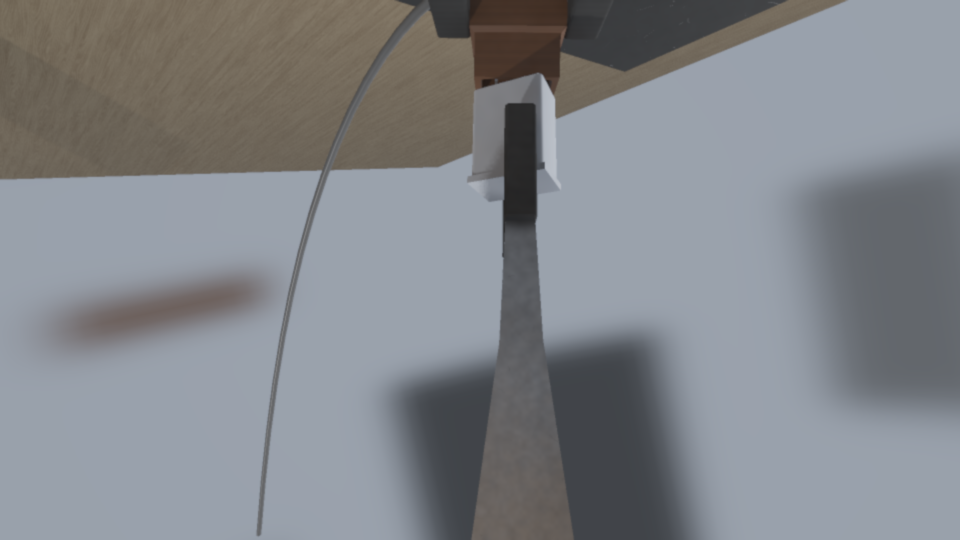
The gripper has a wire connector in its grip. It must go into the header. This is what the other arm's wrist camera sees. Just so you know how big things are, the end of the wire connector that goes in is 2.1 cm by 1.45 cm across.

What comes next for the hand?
Swing the wire connector's tail end 15 degrees to the far side, pivoting on its leading end. Roll it 23 degrees clockwise, as seen from its tail end. Shift the wire connector 5.6 mm to the far side. Then guide it straight in.
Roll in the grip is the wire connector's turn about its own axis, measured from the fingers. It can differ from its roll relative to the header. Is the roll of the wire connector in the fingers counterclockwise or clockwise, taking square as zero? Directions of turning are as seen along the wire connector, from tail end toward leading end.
counterclockwise
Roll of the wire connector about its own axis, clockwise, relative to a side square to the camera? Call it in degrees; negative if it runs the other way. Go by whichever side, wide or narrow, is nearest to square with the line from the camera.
-21
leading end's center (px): (514, 95)
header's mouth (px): (515, 88)
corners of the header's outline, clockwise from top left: (480, 79), (552, 79), (547, 97), (481, 96)
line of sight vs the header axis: 70 degrees
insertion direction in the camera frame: [0.02, -1.00, -0.02]
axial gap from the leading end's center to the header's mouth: 3.9 mm
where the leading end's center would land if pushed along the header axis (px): (515, 81)
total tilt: 15 degrees
